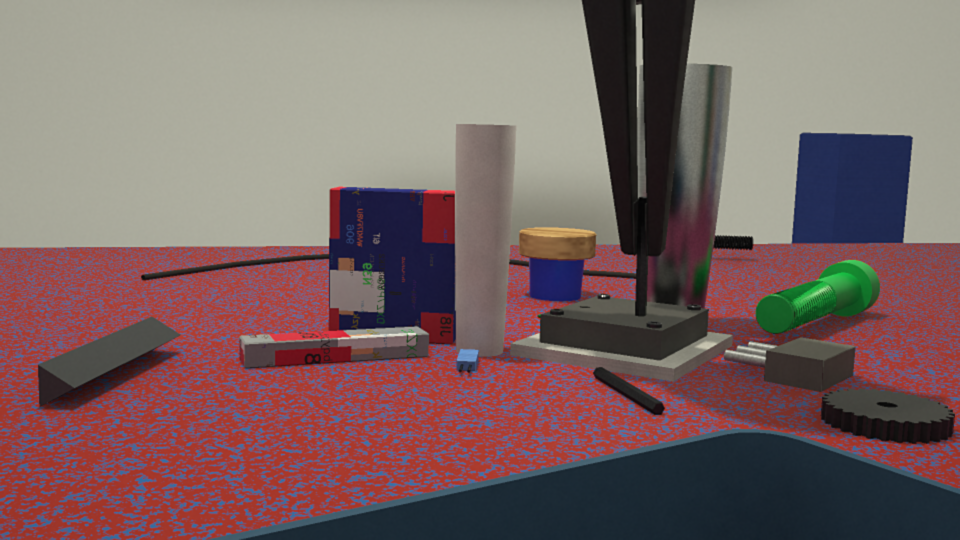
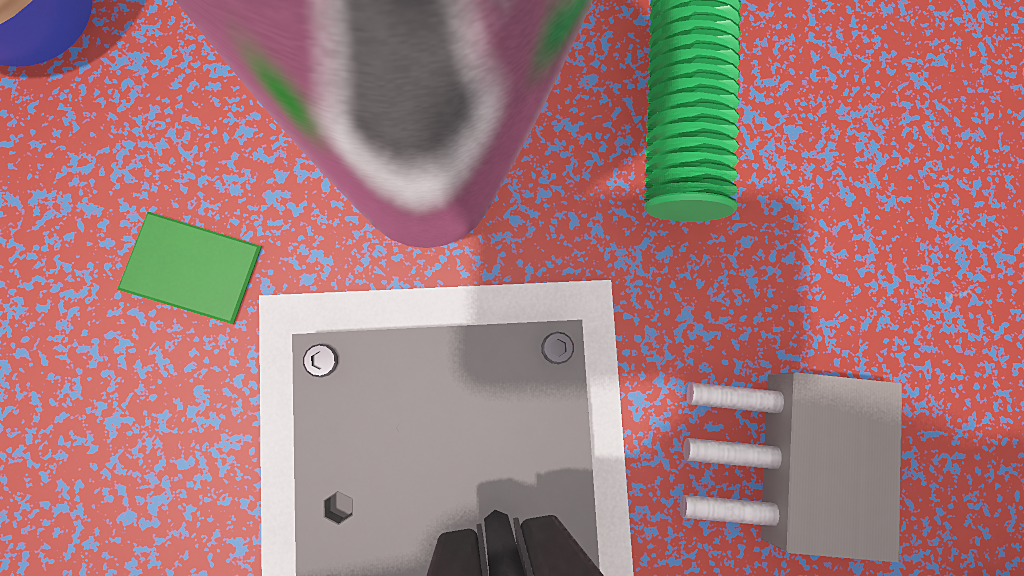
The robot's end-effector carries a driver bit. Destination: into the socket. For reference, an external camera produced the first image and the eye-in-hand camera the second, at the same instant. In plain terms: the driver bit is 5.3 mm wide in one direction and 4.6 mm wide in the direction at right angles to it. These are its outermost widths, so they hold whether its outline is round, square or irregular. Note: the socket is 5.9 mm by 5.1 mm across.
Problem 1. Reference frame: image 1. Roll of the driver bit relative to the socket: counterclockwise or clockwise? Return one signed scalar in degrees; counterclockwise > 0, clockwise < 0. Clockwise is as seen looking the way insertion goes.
+5

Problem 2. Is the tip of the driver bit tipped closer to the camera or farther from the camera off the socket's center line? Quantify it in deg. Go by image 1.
closer, 1 deg

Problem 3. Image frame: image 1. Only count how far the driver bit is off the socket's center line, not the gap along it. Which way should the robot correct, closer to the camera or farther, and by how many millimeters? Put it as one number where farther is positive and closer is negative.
+16.1 mm

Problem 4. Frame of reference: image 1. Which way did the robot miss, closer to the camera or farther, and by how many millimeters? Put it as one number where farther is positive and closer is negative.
-16.1 mm

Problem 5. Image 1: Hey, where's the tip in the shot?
(640, 315)

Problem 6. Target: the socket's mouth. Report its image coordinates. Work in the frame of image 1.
(584, 306)

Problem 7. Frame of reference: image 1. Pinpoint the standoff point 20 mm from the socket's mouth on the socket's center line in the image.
(586, 265)

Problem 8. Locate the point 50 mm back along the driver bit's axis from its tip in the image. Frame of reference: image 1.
(644, 205)

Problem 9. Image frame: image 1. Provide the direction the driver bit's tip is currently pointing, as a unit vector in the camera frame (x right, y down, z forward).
[-0.01, 0.99, 0.12]

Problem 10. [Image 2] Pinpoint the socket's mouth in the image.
(338, 507)

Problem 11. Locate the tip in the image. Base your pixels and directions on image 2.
(496, 523)

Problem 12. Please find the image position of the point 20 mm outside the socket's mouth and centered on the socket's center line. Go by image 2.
(318, 529)

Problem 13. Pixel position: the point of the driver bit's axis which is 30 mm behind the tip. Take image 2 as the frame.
(503, 560)

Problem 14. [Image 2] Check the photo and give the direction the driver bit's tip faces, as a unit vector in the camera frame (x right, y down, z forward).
[-0.06, 0.15, 0.99]

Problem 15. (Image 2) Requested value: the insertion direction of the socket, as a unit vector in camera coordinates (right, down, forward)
[-0.08, 0.13, 0.99]

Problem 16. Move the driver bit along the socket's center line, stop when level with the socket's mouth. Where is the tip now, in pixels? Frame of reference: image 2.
(496, 523)

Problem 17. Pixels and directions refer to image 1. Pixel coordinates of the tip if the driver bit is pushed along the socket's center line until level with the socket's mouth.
(640, 316)
